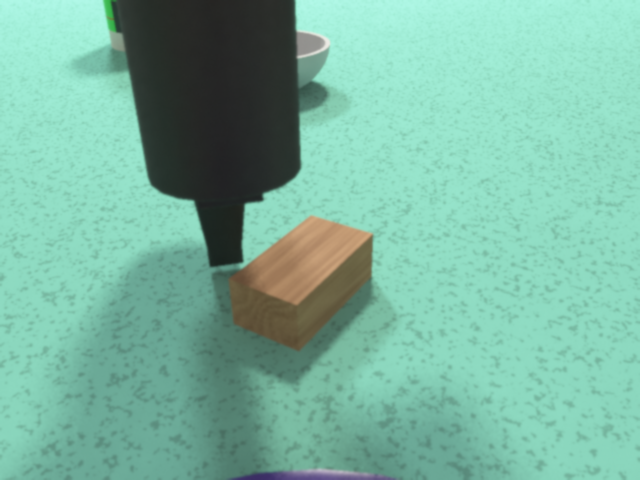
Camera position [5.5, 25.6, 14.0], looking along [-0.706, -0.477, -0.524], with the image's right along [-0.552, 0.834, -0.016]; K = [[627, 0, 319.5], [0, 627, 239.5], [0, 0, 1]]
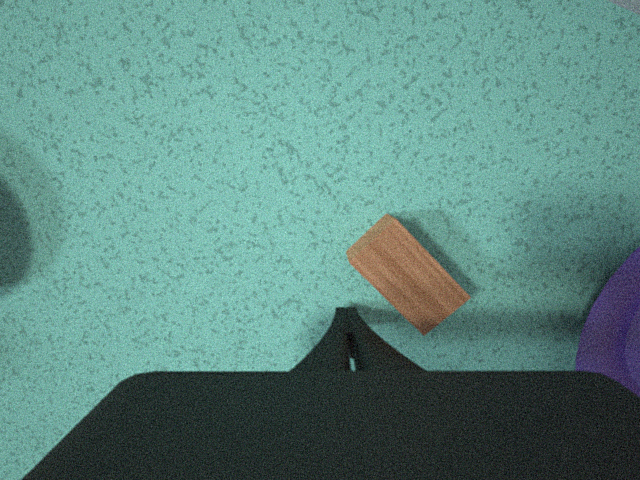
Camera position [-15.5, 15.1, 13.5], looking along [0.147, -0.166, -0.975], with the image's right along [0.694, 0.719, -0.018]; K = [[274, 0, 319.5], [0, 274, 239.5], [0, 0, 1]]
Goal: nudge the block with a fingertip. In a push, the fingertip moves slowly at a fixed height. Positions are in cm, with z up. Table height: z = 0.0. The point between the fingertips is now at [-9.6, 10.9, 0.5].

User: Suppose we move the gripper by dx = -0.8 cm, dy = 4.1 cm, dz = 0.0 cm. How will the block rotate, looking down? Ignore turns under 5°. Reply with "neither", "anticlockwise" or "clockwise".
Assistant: clockwise
